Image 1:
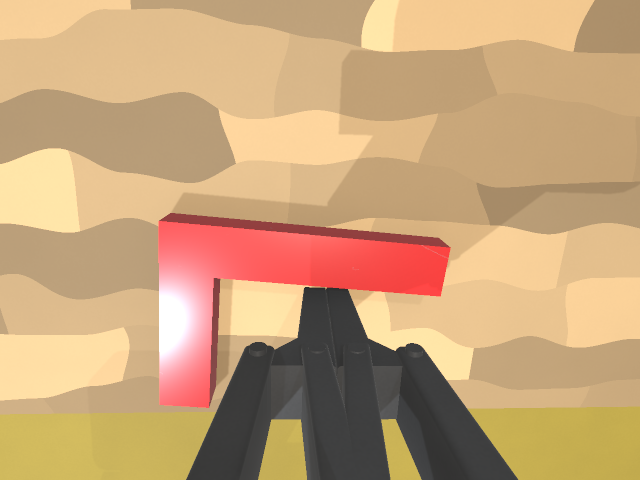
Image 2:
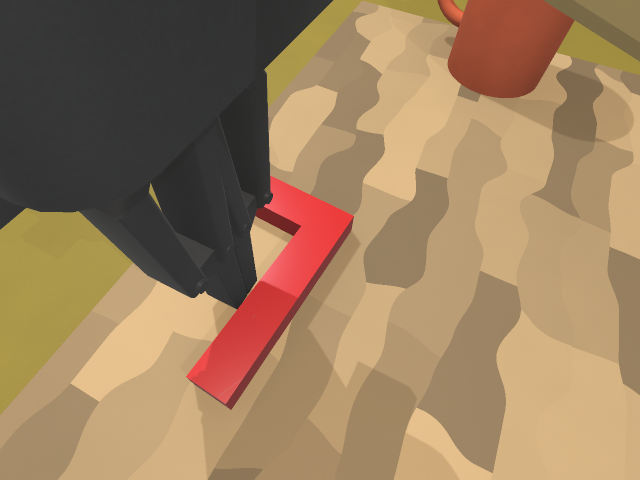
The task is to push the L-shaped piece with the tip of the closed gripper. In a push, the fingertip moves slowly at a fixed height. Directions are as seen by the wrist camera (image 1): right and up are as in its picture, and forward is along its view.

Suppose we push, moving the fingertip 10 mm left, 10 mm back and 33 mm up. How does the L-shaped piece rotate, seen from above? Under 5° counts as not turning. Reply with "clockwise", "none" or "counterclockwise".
counterclockwise
